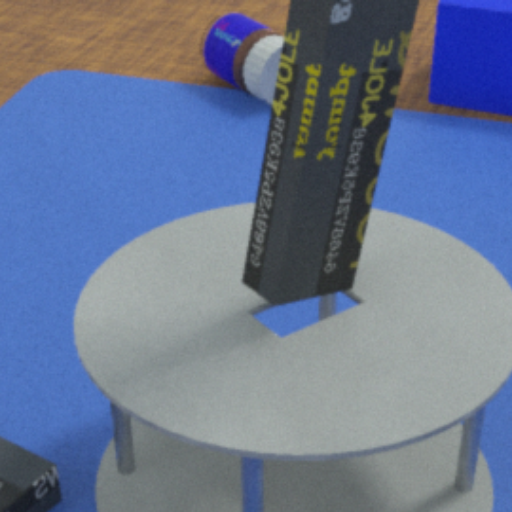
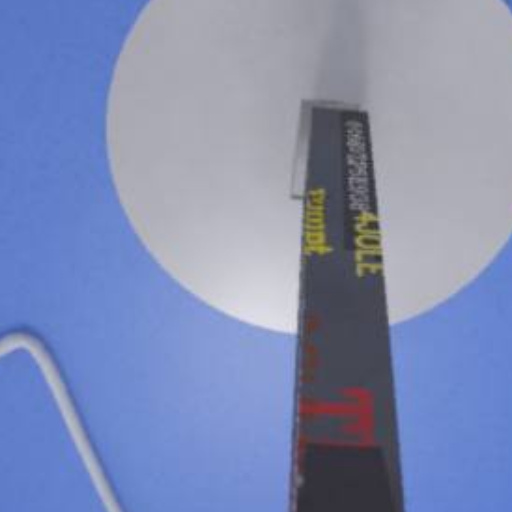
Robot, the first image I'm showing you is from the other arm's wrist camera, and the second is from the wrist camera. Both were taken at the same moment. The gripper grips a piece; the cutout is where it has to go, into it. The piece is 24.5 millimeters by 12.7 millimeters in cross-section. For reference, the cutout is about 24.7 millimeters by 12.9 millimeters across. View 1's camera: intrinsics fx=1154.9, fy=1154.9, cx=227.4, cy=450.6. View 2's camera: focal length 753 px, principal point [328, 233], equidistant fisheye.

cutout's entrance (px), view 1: [306, 306]
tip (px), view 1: [297, 287]
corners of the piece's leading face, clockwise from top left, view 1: [244, 284], [318, 269], [349, 289], [274, 306]
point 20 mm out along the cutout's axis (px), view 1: [308, 233]
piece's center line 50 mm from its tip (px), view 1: [339, 79]
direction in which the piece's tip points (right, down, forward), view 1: [-0.15, 0.81, 0.56]
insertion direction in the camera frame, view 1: [0.02, 0.76, 0.65]
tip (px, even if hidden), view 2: [334, 155]
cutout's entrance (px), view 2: [324, 152]
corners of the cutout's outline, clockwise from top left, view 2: [302, 99], [357, 106], [344, 202], [291, 197]
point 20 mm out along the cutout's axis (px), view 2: [326, 180]
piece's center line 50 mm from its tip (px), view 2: [336, 292]
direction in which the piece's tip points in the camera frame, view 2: [0.00, -0.58, 0.82]
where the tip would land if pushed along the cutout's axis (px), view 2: [333, 148]
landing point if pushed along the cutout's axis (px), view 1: [296, 303]

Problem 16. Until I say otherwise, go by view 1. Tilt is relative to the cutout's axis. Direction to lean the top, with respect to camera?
Toward the camera.

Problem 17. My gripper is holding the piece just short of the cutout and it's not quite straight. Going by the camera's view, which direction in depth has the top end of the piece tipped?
Away from the camera

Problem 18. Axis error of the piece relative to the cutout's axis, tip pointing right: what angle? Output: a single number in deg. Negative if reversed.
-9.3

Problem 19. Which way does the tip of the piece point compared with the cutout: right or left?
Left

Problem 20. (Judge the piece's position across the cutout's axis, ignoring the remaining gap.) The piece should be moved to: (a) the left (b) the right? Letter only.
b

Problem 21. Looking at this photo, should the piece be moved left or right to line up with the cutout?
It should be moved right.

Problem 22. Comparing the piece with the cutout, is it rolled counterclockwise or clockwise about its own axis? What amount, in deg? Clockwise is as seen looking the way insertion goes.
counterclockwise, 1.6°

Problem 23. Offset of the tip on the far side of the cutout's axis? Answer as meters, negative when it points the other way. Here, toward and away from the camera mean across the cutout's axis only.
0.0010

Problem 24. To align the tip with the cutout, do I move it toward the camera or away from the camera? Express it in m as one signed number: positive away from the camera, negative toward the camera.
-0.0010

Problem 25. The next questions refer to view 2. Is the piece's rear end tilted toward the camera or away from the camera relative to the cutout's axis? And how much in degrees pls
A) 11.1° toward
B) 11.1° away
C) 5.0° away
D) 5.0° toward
B

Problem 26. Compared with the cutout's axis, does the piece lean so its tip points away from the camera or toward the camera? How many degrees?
toward, 11.1°
